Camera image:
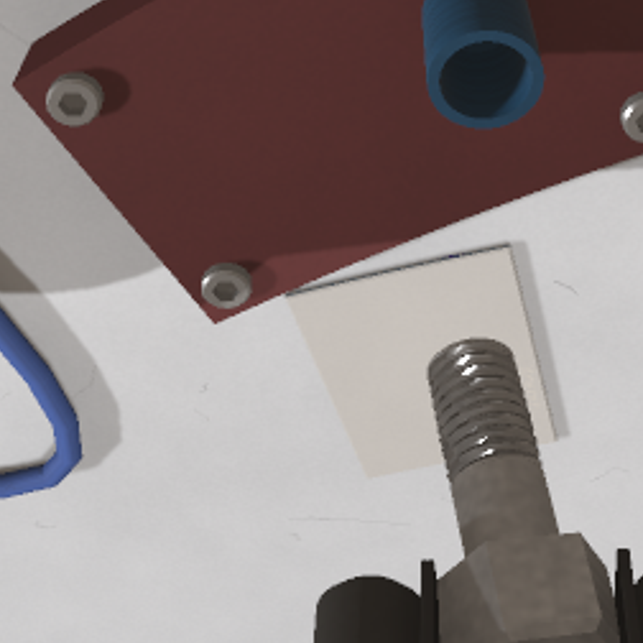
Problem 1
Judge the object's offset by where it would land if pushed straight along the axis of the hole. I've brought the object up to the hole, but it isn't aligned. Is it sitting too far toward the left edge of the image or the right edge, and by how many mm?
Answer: The left edge, 4.5 mm
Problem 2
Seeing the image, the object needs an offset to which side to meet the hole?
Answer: The right
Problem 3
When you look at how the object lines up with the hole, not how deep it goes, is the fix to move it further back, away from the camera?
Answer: No
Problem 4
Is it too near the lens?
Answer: No
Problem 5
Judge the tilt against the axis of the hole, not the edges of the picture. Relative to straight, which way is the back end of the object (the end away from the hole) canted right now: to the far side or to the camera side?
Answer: Far side
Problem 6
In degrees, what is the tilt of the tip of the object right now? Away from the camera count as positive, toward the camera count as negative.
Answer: -9°
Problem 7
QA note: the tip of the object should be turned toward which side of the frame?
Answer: Right
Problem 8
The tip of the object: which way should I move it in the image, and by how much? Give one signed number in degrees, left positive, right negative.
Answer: -6°
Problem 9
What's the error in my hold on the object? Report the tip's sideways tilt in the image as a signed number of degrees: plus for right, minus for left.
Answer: -6°
